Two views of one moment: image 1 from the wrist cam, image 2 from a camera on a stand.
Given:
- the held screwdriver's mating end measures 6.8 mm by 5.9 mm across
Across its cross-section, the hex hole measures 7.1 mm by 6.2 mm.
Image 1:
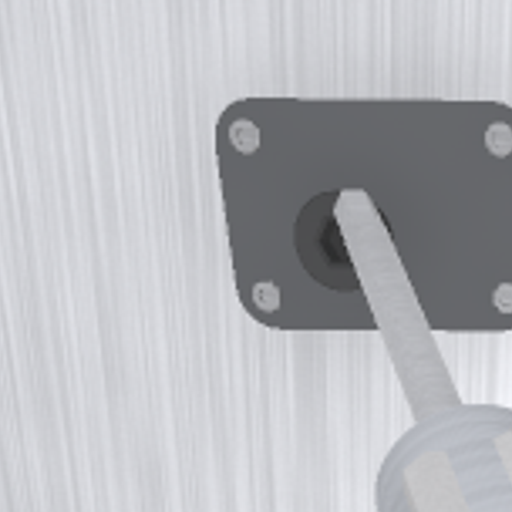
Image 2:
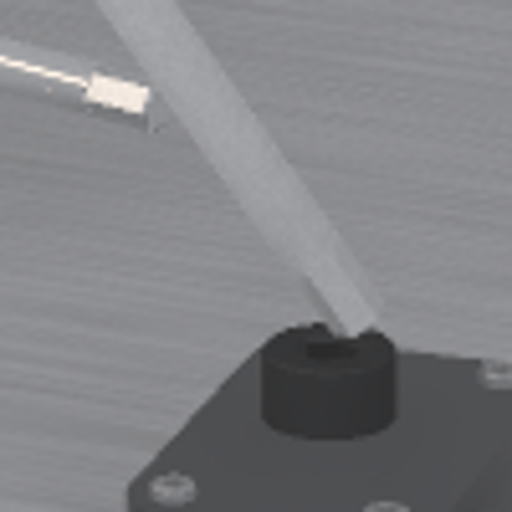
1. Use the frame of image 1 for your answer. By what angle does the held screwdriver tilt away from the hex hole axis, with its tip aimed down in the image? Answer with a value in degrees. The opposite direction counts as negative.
-25
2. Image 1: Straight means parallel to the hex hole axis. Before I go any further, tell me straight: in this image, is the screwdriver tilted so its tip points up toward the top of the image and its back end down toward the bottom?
Yes
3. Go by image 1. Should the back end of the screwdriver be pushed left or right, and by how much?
Left, 20°
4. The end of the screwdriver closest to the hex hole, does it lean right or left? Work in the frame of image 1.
It leans left.
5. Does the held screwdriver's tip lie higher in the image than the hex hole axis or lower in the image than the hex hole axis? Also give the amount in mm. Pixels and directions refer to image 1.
Higher, 5.1 mm
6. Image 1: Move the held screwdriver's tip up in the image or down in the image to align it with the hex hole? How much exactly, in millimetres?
Down, 5.1 mm
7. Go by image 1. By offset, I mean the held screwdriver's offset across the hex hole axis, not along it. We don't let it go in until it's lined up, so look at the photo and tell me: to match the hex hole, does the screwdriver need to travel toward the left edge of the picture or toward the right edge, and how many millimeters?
Toward the left edge, 4.4 mm
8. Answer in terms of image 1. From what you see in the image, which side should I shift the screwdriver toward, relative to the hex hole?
The left
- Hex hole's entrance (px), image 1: (339, 242)
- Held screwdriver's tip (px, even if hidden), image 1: (354, 207)
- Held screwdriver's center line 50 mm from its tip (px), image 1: (428, 386)
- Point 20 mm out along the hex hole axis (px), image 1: (308, 246)
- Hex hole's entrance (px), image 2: (329, 346)
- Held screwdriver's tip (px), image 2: (361, 319)
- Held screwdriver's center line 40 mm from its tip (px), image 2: (170, 52)
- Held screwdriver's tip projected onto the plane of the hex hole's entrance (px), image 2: (361, 365)
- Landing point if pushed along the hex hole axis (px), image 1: (361, 207)
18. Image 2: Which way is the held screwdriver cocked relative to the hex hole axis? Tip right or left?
Right
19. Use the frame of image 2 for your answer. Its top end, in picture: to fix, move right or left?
right
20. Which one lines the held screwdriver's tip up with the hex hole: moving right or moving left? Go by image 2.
Left
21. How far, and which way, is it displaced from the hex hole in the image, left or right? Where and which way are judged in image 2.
3.5 mm right
